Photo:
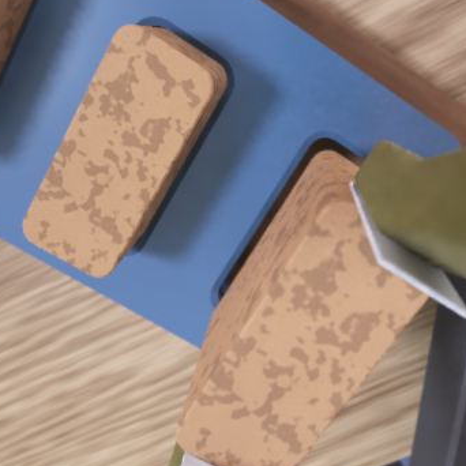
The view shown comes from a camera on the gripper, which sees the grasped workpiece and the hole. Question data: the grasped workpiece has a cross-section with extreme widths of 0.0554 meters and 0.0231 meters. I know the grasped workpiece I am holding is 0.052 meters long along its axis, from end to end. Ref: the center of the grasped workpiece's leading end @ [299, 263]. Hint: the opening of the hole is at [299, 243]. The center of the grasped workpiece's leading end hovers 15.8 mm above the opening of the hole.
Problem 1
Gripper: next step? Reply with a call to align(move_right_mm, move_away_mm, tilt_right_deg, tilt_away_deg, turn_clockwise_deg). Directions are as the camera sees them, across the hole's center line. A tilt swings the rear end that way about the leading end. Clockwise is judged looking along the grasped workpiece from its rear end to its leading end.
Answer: align(0.1, -0.1, 0, 0, 0)
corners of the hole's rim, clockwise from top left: [320, 131], [395, 181], [282, 342], [210, 302]
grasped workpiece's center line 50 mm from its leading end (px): [301, 355]
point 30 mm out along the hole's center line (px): [300, 283]
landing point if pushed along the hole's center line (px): [299, 244]
